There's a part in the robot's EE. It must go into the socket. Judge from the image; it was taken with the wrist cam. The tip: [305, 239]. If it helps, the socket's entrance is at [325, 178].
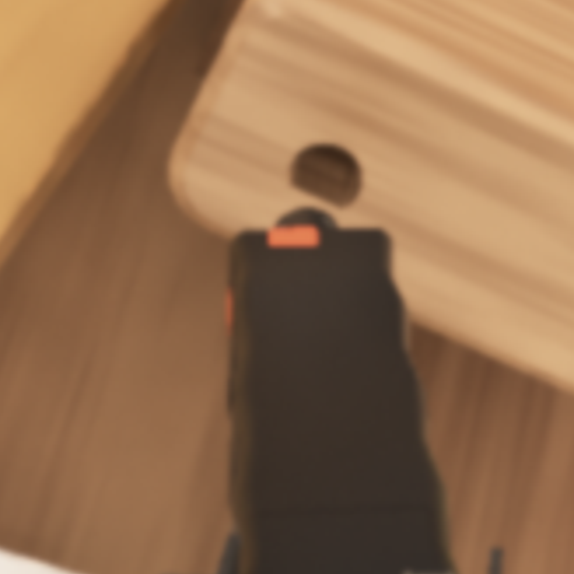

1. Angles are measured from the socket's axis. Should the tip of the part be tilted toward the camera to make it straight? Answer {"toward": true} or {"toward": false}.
{"toward": true}
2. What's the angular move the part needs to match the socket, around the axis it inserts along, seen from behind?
23 degrees clockwise
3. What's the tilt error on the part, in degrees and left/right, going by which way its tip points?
9° left
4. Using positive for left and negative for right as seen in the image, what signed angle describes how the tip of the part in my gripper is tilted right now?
9°
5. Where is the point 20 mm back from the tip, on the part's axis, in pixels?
[317, 345]
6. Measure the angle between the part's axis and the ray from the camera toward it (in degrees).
23
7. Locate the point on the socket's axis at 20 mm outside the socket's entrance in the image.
[294, 277]
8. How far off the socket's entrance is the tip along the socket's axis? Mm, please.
12.2 mm
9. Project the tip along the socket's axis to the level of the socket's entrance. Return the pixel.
[323, 181]
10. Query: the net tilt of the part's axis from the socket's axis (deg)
10
